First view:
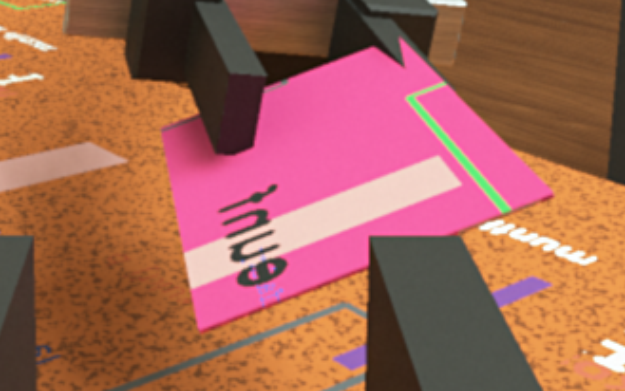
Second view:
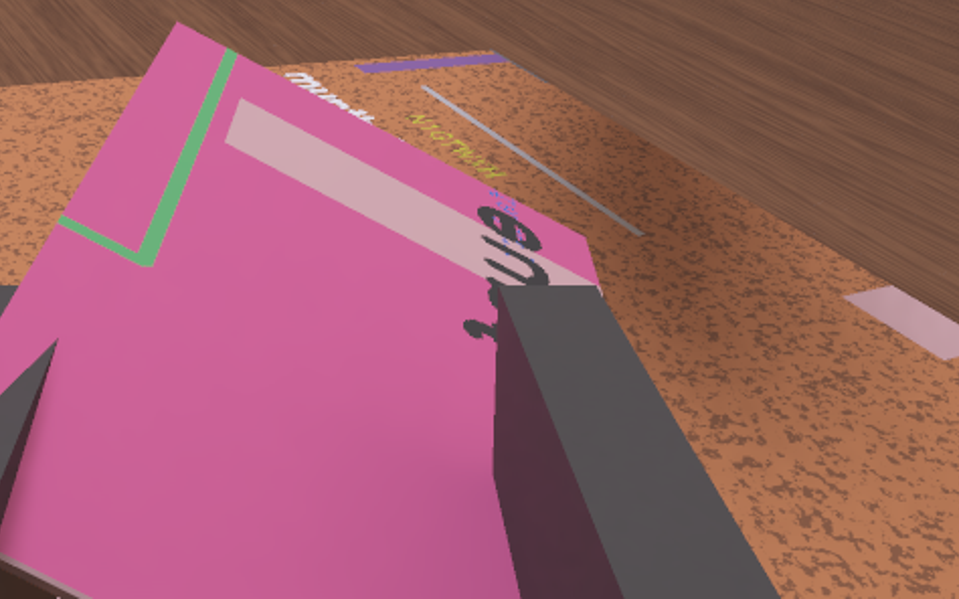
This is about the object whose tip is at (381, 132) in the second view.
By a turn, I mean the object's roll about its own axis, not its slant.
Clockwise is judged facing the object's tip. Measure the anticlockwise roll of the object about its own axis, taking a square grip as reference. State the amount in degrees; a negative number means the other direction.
28
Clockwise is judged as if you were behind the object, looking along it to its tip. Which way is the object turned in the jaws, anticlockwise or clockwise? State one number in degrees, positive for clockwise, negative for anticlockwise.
28
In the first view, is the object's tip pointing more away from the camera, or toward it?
toward
